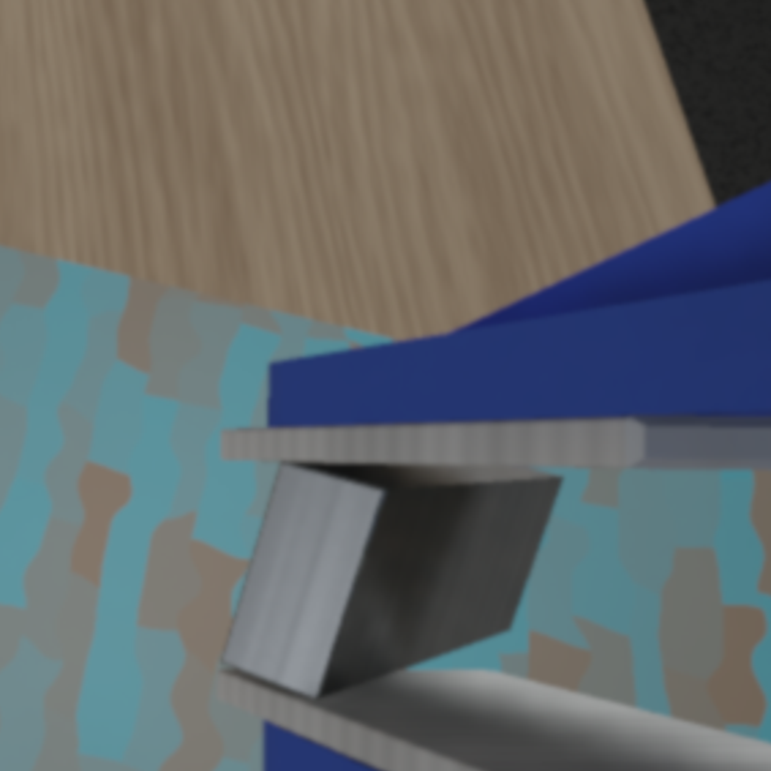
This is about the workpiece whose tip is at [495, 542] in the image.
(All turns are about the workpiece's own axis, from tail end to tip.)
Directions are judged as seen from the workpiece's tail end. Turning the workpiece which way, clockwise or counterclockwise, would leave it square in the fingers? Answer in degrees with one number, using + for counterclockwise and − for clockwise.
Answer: +15

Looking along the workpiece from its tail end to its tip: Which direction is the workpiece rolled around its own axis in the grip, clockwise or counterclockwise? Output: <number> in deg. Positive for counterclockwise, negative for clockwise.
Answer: -15

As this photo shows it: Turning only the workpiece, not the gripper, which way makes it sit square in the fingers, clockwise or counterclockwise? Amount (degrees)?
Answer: 15 degrees counterclockwise

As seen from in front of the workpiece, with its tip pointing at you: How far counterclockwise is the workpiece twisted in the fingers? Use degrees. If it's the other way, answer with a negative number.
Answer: +15
